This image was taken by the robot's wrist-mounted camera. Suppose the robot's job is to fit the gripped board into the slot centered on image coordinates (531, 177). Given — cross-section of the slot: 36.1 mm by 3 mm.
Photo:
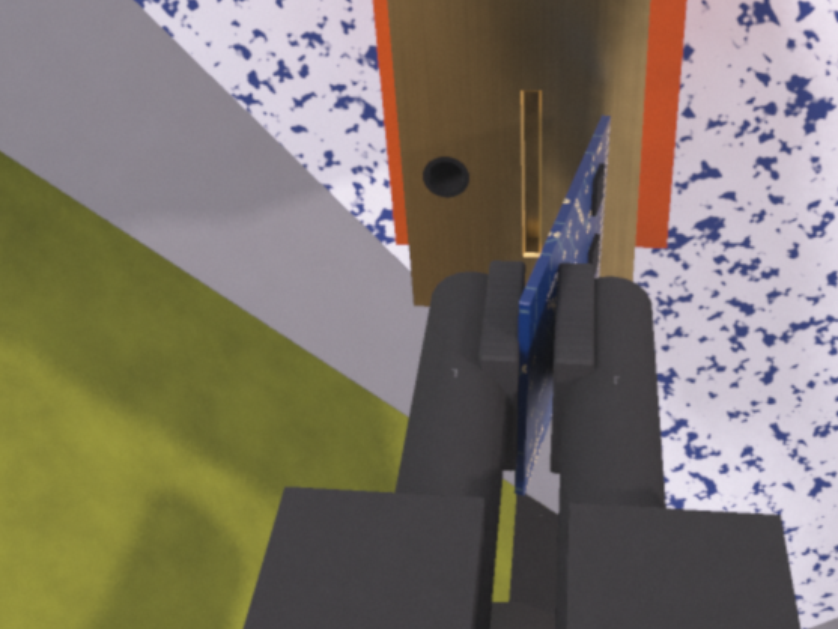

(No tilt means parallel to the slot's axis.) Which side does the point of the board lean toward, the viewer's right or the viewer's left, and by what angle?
The viewer's right, 10.6°

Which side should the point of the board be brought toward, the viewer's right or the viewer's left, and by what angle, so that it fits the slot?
The viewer's left, 10.6°

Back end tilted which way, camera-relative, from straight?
Toward the camera.

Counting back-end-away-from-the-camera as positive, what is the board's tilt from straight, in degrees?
-4.3 degrees

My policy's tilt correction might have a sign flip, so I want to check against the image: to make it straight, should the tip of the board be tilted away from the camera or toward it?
The tip should be tilted toward the camera.

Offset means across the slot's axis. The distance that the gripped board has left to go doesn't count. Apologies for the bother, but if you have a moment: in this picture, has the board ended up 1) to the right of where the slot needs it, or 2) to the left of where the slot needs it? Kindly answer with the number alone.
1
